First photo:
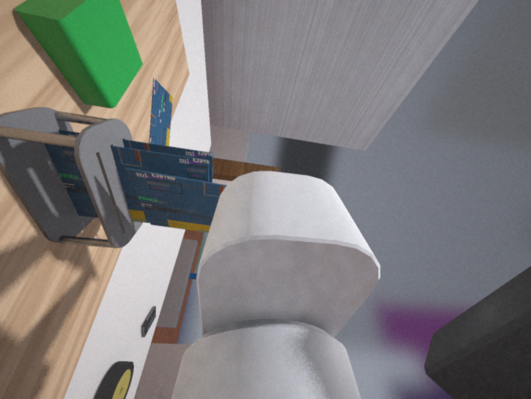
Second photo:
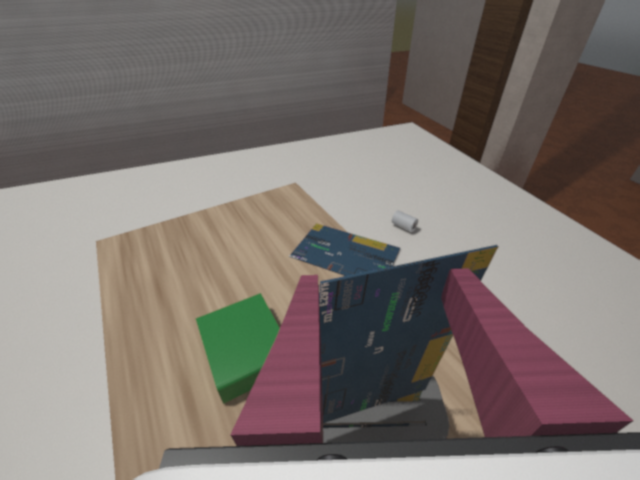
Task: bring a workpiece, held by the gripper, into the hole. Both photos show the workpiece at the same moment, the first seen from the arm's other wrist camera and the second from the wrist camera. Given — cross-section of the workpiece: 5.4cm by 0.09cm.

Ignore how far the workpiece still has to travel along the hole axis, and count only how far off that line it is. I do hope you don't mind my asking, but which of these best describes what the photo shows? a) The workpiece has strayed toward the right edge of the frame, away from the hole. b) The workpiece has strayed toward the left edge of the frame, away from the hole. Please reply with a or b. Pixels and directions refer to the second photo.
a
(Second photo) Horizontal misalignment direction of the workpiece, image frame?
right
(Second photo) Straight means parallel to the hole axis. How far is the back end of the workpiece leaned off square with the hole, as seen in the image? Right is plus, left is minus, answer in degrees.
3°
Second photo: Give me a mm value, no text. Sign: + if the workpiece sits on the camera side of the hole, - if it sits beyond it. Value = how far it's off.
-2
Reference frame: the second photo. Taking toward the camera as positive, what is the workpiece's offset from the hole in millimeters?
-2 mm
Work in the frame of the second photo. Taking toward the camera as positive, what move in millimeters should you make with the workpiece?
2 mm
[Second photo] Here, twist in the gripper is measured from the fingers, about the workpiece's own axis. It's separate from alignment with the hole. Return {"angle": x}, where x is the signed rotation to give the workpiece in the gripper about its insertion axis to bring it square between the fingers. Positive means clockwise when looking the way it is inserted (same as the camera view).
{"angle": 17}
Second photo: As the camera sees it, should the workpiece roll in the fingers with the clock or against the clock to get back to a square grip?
with the clock
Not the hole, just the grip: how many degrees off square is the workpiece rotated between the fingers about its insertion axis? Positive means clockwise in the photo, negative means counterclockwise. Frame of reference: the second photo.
-17°
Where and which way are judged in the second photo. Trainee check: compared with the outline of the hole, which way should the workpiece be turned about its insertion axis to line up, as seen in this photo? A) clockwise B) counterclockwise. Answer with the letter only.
A
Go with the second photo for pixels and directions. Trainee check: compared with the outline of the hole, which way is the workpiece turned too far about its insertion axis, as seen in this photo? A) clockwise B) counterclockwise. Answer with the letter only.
B
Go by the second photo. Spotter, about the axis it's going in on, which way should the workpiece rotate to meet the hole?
Clockwise
